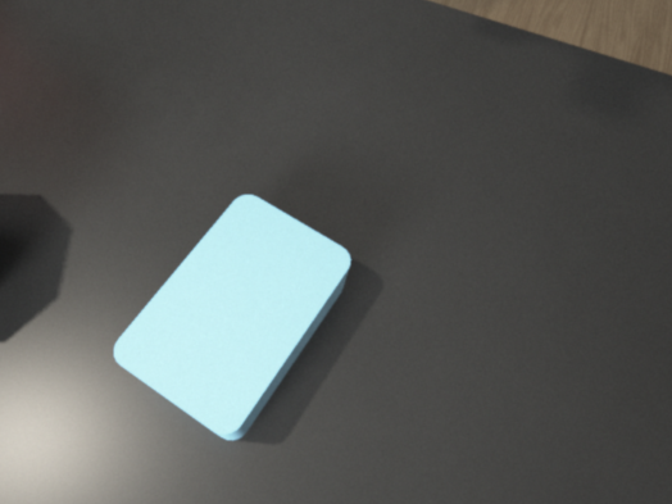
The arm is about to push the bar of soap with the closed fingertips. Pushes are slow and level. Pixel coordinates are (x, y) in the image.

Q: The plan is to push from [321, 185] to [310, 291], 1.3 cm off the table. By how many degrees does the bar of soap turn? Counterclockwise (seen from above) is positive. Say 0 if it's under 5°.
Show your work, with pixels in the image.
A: In the image, it goes mostly down.
The center of mass is at [240, 313].
The push's line passes right of the center of mass.
Pushing down, right of the center of mass, turns it clockwise.
Answer: -17
